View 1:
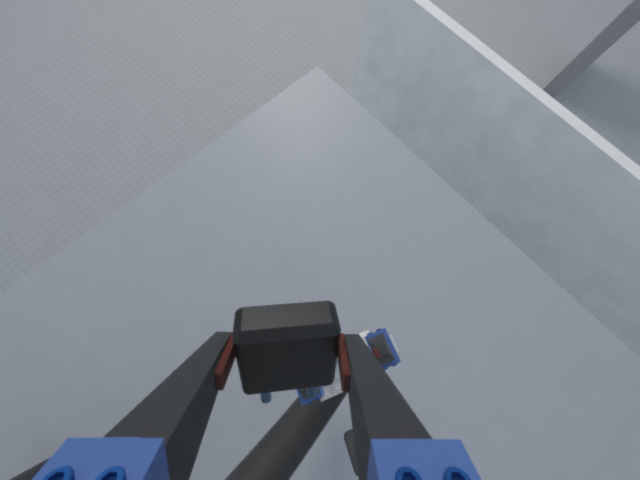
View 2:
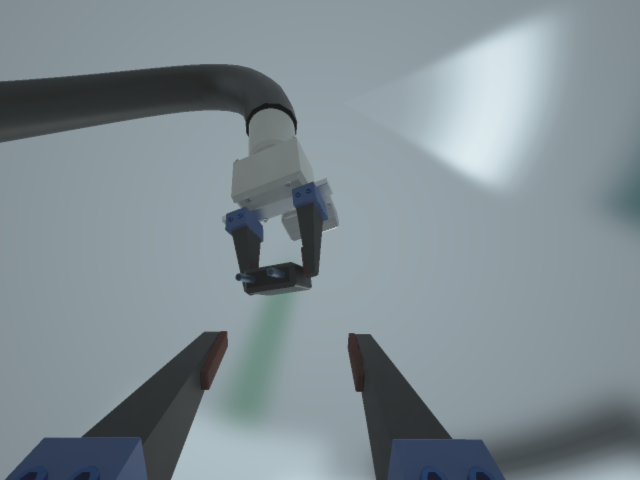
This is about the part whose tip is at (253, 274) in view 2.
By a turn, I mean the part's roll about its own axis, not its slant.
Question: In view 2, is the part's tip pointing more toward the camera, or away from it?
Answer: toward
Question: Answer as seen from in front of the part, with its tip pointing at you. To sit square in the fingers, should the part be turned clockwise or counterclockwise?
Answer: counterclockwise
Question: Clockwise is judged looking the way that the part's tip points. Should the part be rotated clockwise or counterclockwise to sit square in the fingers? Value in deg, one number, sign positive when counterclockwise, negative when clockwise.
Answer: -7
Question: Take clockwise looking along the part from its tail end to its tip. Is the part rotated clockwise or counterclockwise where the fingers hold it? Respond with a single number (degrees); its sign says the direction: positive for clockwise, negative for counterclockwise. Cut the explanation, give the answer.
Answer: -7
